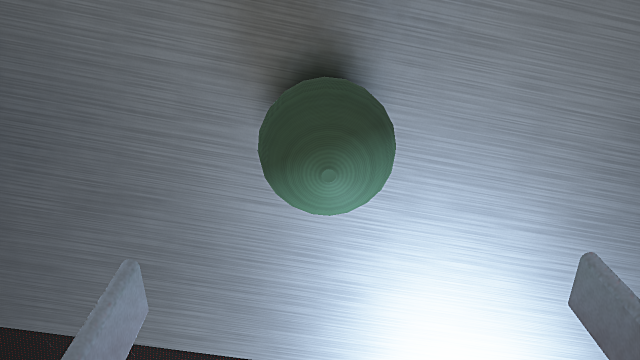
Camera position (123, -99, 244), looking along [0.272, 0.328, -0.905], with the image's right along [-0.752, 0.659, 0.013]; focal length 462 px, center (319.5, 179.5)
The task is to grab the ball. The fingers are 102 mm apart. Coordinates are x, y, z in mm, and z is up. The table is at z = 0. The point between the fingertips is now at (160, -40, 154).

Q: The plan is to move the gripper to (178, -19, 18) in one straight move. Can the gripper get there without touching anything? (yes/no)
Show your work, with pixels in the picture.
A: Path of the gripper's tip: (359, 282) to (334, 163)
Height above the table: 154 mm to 18 mm
Nothing is in the way.
Answer: yes

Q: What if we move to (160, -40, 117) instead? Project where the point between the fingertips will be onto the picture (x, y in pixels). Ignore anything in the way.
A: (348, 207)
